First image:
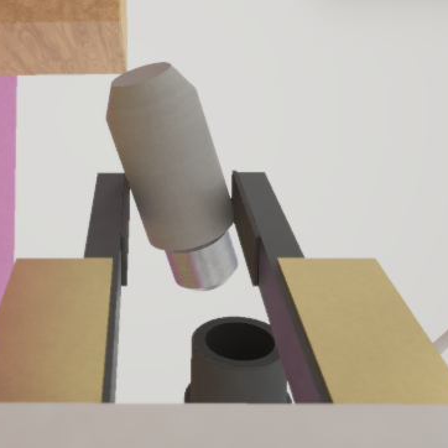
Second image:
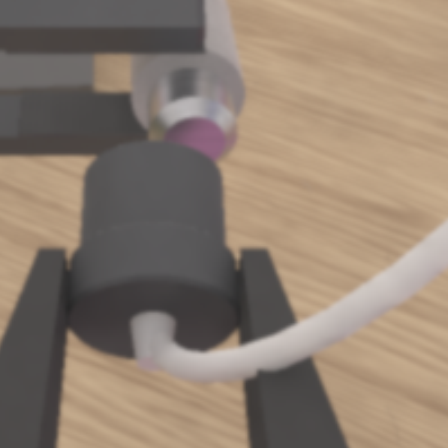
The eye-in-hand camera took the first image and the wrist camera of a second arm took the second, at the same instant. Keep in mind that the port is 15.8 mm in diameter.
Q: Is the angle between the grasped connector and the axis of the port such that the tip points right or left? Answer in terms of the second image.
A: Right

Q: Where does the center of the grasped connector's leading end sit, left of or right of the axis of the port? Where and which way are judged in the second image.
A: Right

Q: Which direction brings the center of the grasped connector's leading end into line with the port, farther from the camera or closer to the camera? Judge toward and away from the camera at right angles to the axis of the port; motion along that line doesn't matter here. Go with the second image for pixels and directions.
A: Closer

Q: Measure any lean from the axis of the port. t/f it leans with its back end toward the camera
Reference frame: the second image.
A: false
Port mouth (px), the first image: [239, 340]
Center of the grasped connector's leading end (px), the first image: [208, 277]
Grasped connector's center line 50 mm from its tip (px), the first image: [143, 81]
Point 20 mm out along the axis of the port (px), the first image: [242, 260]
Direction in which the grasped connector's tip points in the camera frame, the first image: [0.31, 0.91, 0.28]
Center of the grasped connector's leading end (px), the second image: [194, 142]
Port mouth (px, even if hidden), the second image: [153, 180]
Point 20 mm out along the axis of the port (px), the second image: [153, 82]
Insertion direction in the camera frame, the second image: [0.00, 0.72, -0.70]
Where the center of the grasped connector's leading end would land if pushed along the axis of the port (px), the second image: [196, 204]
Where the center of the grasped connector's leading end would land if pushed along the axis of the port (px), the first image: [207, 324]
